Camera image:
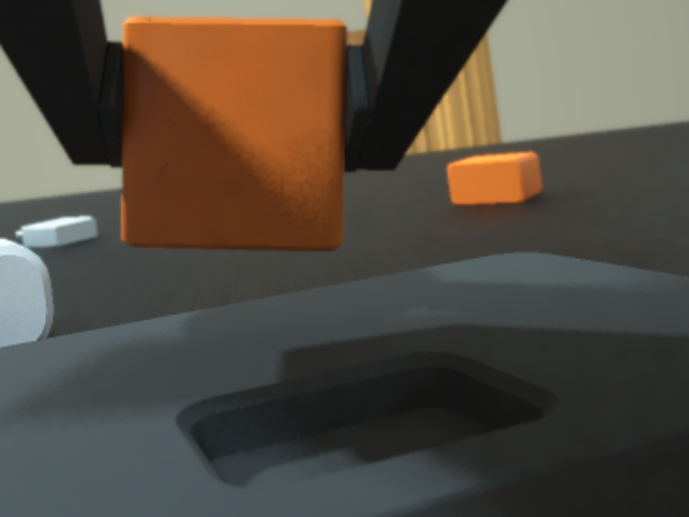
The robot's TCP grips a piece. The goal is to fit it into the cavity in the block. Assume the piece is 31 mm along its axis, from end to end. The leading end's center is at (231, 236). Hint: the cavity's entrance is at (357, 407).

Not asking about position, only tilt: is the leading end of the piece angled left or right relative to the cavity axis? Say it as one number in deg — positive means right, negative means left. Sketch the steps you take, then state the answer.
Leading end at (231, 236)
30 mm back along its center line: (234, 31)
If it were straight, that would be at (206, 34)
The difference has a component of 28.6 px right
At about 6.81 px/mm, that's 28.6 / 6.81 = 4.2 mm
Its top leans asin(4.2 / 30) = 8° that way, so its leading end points left
Final answer: -8
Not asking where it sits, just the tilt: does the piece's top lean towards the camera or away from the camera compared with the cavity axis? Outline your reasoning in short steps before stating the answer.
If it were straight, the piece would be seen about 82° from end-on
It's seen about 78° from end-on
Its top leans 82 - 78 = 4° towards the camera, so its leading end points away from the camera
Final answer: towards
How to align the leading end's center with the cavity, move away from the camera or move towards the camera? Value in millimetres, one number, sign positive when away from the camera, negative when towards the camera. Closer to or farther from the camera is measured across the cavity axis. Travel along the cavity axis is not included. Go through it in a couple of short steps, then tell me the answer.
Leading end at (231, 236), cavity at (357, 407)
Gap along the axis ≈ 15.6 mm
Pushed straight in, it lands at (244, 342)
Its miss has a component of 73.5 px away from the camera
Scale that way ≈ 2.54 px/mm
Offset = 73.5 / 2.54 = 28.9 mm
Final answer: -28.9
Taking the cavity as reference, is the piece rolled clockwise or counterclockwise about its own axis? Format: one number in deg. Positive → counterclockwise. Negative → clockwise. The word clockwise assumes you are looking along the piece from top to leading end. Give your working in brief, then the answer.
Across its leading end, its midline runs from (133, 234) to (330, 238)
Matched to the cavity, that would run from (134, 241) to (321, 232)
So it's rolled about 18° clockwise
Final answer: -18
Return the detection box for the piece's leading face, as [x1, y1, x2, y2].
[125, 223, 338, 252]
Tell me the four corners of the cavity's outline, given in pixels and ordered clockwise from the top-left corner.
(179, 408), (438, 351), (564, 405), (238, 490)
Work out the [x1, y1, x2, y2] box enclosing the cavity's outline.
[179, 351, 564, 490]
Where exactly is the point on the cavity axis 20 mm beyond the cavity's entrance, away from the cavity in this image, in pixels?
(333, 219)
